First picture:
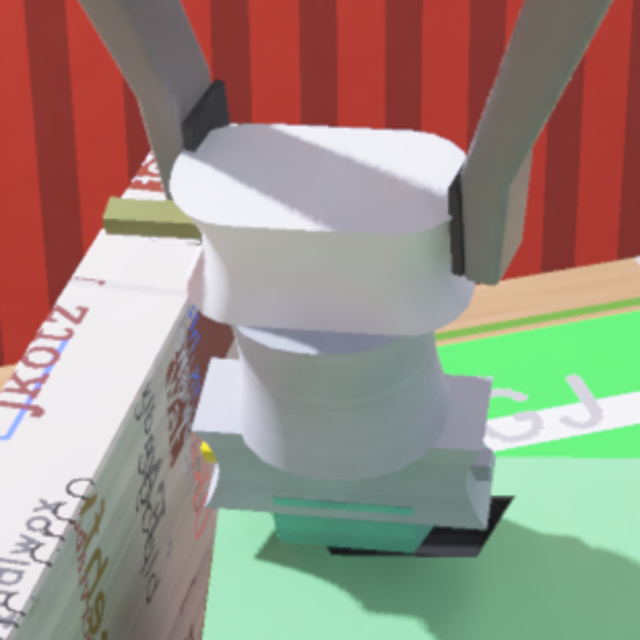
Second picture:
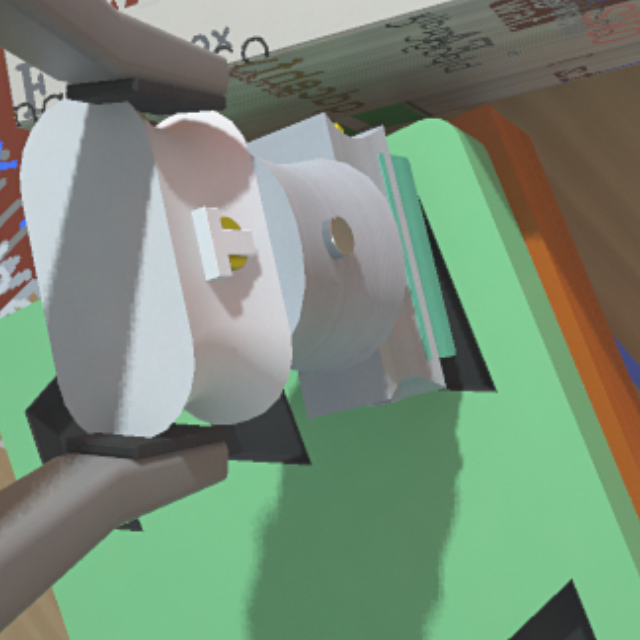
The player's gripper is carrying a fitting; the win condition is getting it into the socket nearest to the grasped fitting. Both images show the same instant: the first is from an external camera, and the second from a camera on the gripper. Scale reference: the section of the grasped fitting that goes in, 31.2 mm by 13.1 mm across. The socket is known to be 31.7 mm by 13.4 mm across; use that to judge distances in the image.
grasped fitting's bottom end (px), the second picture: [398, 266]
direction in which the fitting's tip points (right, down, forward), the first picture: [0.07, 0.76, 0.65]
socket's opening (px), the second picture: [416, 309]
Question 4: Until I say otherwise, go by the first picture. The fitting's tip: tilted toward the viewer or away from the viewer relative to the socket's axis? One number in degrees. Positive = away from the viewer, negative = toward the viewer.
12
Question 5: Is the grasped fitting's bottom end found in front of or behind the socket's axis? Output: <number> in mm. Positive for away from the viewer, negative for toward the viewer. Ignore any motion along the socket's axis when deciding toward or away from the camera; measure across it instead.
0.4
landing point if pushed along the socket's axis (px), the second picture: [401, 266]
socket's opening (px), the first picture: [404, 525]
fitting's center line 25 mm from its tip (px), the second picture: [309, 266]
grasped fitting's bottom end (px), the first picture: [354, 513]
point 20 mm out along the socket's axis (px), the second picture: [377, 311]
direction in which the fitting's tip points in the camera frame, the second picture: [0.49, 0.00, 0.87]
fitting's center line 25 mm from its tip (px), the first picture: [342, 395]
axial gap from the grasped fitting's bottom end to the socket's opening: 1.7 mm
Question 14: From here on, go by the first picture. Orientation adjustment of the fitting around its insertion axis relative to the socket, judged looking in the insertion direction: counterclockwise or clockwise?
counterclockwise
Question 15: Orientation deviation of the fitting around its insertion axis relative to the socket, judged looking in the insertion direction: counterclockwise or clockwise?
clockwise
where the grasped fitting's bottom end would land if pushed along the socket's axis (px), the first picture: [354, 523]
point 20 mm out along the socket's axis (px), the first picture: [405, 412]
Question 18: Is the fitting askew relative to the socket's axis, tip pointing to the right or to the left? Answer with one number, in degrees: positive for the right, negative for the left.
3
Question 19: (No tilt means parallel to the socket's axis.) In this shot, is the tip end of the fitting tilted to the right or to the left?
It's tilted to the right.
